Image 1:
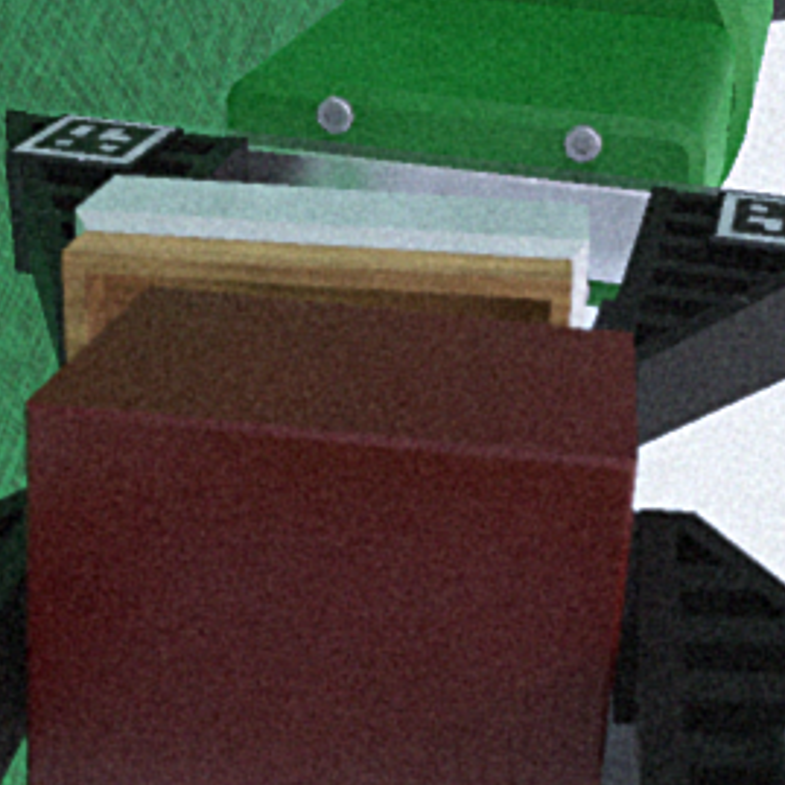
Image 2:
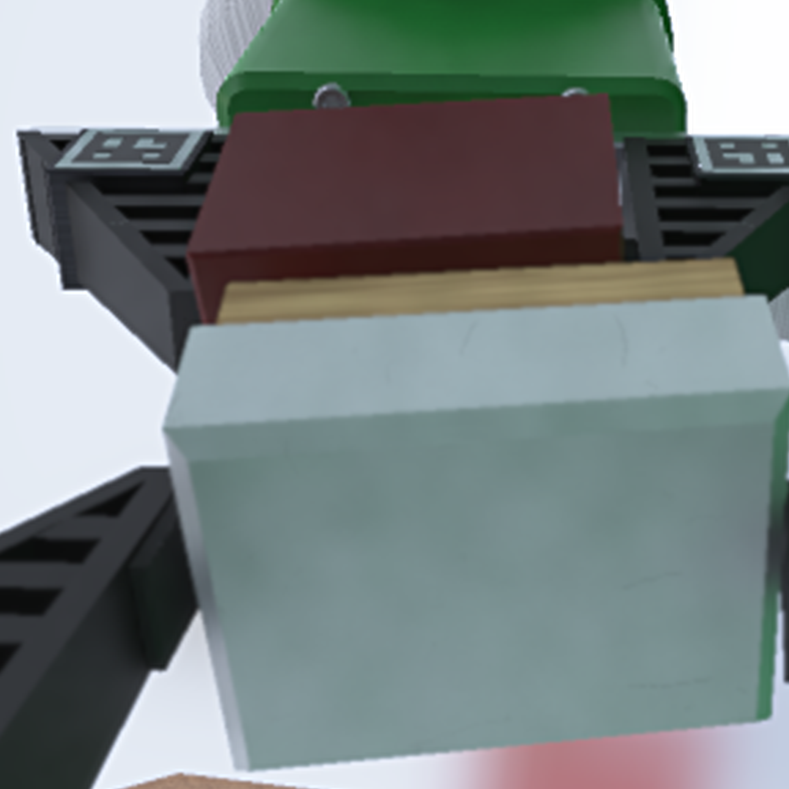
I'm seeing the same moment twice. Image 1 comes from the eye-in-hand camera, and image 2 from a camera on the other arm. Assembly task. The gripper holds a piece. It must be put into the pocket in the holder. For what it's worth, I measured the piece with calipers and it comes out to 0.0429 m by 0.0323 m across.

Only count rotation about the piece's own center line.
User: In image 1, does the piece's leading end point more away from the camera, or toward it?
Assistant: Away

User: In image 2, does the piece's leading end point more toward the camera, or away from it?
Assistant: Toward

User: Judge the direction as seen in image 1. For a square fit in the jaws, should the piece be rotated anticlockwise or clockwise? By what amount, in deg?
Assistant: Anticlockwise, 4.0°
